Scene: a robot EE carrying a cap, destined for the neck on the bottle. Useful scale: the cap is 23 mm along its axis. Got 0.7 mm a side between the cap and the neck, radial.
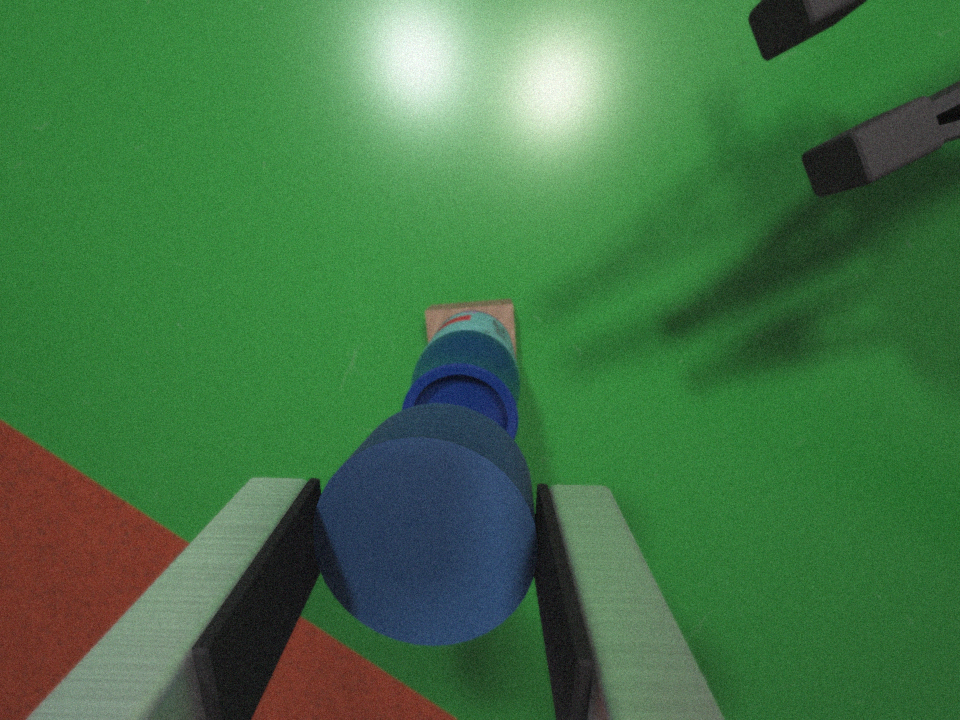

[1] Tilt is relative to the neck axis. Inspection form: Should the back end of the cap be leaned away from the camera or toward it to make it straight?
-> The back end should be leaned 3° away from the camera.
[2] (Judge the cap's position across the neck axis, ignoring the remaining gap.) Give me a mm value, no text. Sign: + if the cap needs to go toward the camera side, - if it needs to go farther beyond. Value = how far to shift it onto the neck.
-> 1.8
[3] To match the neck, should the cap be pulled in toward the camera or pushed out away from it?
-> Pulled in
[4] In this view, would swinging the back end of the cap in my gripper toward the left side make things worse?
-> Yes
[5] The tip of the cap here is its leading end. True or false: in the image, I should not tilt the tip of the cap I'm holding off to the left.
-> False
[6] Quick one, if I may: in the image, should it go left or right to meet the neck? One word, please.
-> right
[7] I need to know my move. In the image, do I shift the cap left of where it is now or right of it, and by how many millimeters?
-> Right of it, 1.2 mm
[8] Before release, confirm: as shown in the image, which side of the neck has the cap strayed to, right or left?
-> Left
